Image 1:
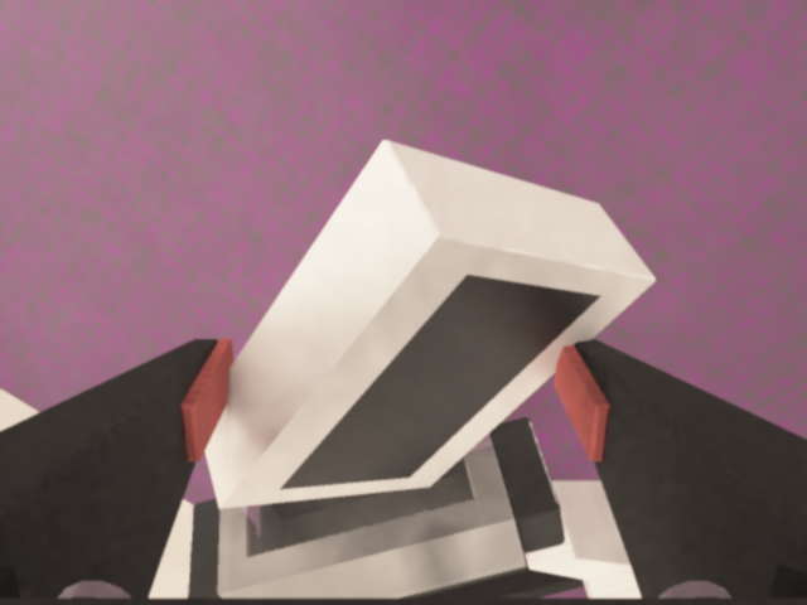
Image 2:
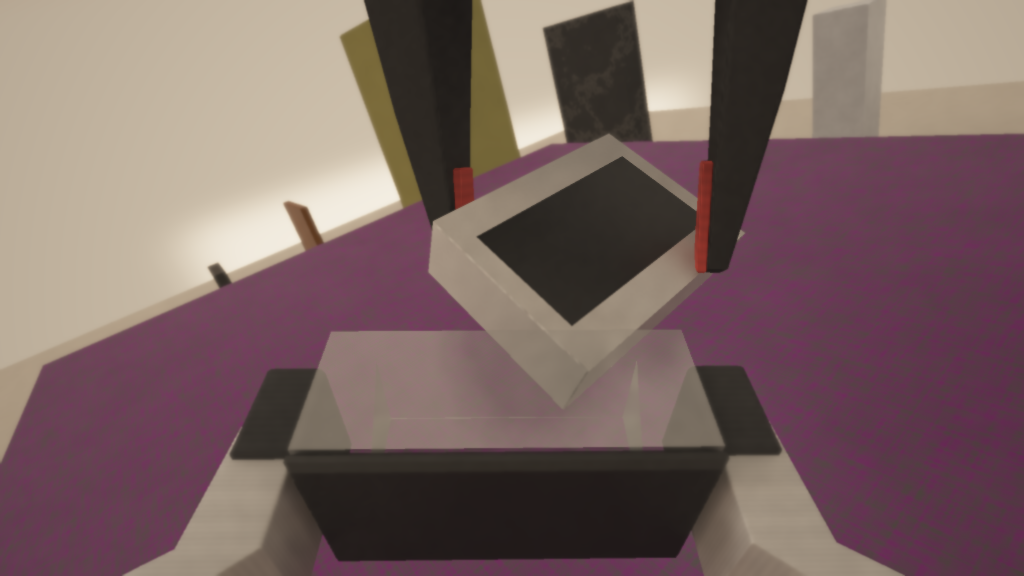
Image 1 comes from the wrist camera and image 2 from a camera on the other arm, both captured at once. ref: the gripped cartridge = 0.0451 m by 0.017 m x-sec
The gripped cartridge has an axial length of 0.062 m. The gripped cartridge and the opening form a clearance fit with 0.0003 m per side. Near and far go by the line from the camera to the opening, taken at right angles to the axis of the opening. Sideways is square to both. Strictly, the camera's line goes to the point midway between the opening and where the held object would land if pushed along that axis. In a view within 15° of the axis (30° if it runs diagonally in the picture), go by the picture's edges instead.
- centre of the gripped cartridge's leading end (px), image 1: [320, 455]
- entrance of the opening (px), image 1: [355, 486]
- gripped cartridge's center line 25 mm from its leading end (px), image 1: [391, 375]
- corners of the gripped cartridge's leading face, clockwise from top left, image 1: [195, 418], [397, 415], [428, 487], [218, 509]
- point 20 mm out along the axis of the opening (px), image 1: [325, 433]
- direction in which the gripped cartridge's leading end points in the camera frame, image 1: [-0.53, 0.65, 0.55]
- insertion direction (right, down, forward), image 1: [0.23, 0.67, 0.71]
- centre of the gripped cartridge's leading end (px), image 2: [496, 315]
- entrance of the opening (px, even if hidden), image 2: [507, 387]
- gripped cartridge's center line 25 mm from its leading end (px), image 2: [573, 262]
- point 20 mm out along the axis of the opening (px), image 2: [506, 313]
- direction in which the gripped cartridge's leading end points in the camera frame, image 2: [-0.71, 0.47, -0.53]
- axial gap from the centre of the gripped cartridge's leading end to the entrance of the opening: 0.0171 m
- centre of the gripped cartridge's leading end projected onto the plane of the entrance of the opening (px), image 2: [495, 379]
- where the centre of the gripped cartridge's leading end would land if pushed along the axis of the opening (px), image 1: [346, 499]
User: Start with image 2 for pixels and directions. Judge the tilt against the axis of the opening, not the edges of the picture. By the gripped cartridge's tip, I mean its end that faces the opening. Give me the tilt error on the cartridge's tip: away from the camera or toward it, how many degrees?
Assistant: Away from the camera, 2°
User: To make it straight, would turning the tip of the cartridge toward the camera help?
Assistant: Yes
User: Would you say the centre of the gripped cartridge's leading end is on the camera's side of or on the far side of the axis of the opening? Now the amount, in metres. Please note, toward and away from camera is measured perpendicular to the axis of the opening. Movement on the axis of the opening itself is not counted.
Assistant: 0.0023 m to the camera's side
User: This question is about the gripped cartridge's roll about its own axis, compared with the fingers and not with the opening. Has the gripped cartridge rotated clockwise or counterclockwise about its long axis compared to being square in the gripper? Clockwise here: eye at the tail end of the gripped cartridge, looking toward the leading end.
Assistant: counterclockwise
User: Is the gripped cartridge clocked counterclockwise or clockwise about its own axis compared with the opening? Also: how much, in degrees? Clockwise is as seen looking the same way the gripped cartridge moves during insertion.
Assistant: 15 degrees counterclockwise
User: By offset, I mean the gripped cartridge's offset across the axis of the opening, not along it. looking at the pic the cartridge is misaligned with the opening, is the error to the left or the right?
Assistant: to the left
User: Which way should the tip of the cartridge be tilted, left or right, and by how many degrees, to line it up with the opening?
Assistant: Right, 46 degrees
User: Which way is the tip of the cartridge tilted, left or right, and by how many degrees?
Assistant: Left, 46 degrees
